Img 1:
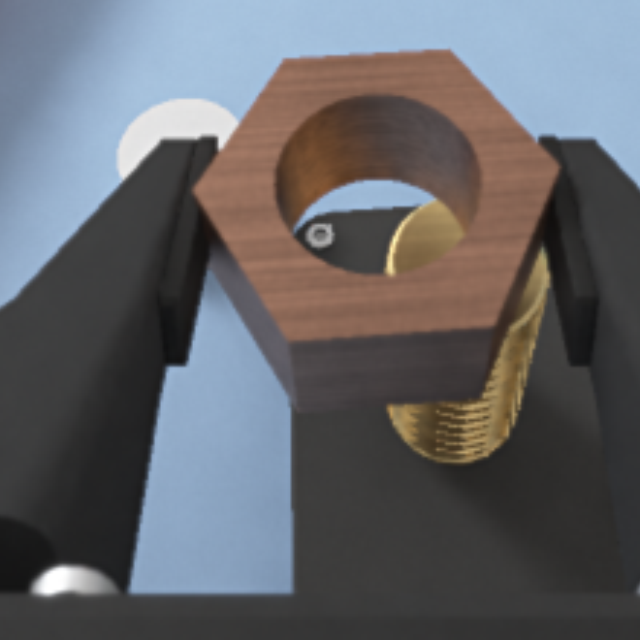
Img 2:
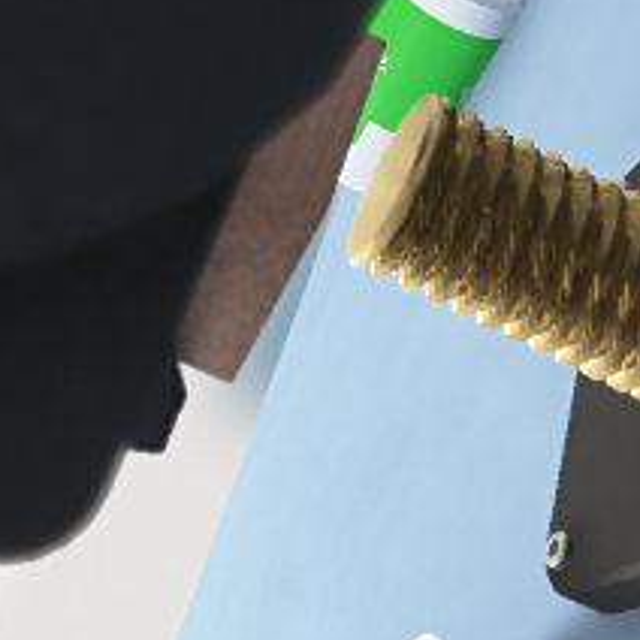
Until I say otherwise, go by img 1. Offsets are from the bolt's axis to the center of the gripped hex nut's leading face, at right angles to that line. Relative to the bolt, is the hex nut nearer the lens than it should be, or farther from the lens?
Nearer
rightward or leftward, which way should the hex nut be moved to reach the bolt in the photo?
rightward
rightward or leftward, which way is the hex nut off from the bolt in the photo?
leftward
